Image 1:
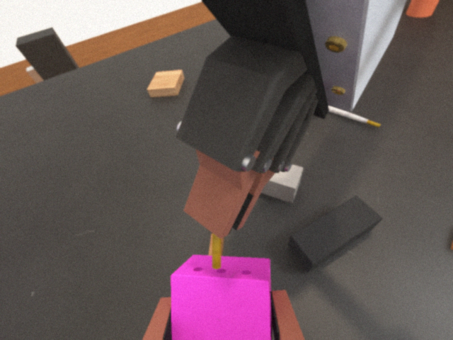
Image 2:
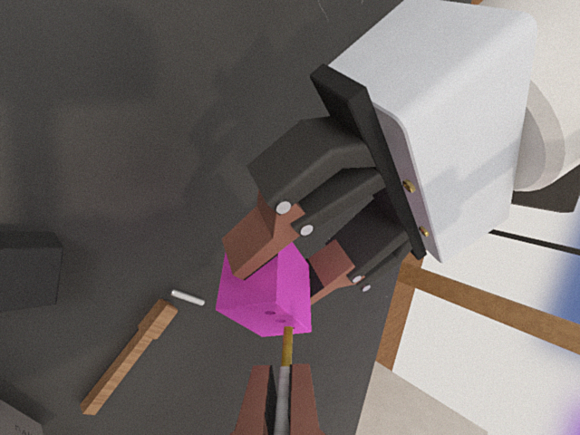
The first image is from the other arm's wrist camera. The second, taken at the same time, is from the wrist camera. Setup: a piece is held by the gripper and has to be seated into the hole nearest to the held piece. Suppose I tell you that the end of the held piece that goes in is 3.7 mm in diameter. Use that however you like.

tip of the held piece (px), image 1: [216, 267]
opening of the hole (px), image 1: [221, 270]
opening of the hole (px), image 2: [280, 321]
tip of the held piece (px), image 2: [288, 327]
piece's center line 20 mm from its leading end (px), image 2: [285, 387]
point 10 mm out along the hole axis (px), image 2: [279, 348]
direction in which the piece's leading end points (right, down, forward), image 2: [0.05, -0.79, 0.62]
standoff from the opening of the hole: 2.4 mm
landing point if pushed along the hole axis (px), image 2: [288, 321]
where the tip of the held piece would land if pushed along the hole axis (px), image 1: [216, 273]

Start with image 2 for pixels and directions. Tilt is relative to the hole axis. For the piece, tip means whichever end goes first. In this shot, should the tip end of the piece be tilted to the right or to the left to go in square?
It should be tilted to the left.

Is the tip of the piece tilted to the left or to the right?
The tip is tilted to the right.

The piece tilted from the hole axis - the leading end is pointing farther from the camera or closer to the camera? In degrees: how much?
0°

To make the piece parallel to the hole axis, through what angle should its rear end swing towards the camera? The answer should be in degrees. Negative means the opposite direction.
0

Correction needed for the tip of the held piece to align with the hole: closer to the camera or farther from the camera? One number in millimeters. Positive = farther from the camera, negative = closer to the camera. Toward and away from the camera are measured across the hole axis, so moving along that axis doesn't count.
-0.1
